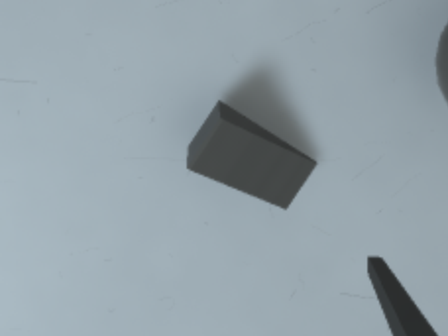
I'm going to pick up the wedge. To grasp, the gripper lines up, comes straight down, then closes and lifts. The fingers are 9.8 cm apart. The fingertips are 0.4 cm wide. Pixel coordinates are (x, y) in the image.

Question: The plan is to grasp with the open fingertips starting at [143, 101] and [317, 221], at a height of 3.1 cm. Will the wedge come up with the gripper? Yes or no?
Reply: No
